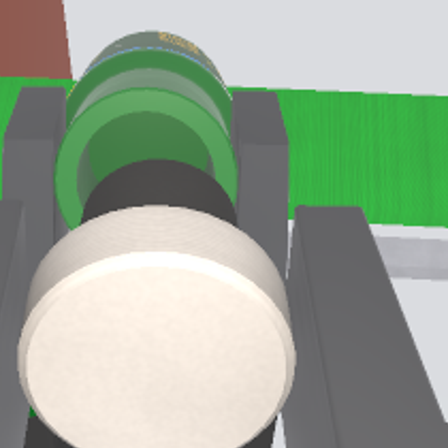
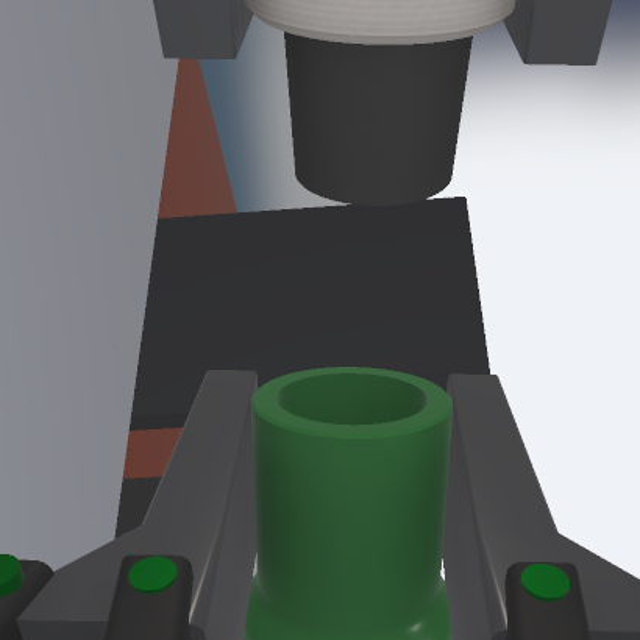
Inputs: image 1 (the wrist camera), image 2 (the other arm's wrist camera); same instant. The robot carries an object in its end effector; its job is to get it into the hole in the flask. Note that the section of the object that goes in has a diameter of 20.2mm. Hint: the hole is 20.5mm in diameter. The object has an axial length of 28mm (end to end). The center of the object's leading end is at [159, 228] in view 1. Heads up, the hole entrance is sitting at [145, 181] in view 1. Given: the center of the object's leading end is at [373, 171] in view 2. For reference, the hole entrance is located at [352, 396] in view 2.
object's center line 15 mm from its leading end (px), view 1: [157, 299]
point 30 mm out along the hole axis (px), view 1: [141, 228]
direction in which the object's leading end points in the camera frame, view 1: [0.00, -0.59, 0.81]
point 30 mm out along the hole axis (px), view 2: [356, 162]
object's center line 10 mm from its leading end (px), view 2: [376, 85]
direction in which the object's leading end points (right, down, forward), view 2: [-0.01, 0.75, 0.67]
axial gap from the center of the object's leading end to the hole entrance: 29 mm
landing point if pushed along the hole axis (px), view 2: [367, 397]
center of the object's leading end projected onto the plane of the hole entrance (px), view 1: [160, 182]
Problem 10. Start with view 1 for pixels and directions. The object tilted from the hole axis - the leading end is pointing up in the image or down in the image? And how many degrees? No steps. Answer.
18° up
